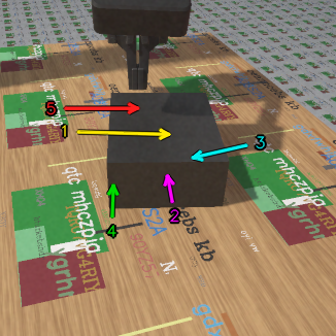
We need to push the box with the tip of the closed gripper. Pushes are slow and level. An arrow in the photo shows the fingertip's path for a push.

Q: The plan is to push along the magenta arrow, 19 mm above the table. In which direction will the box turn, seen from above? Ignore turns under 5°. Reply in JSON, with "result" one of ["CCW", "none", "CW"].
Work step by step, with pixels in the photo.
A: The push goes from (172, 201) to (167, 176).
In the photo, it goes mostly up.
The center of mass is at (162, 145).
The push's line passes through the center of mass.
Pushing up, through the center of mass, slides it with almost no turn.
Answer: {"result": "none"}
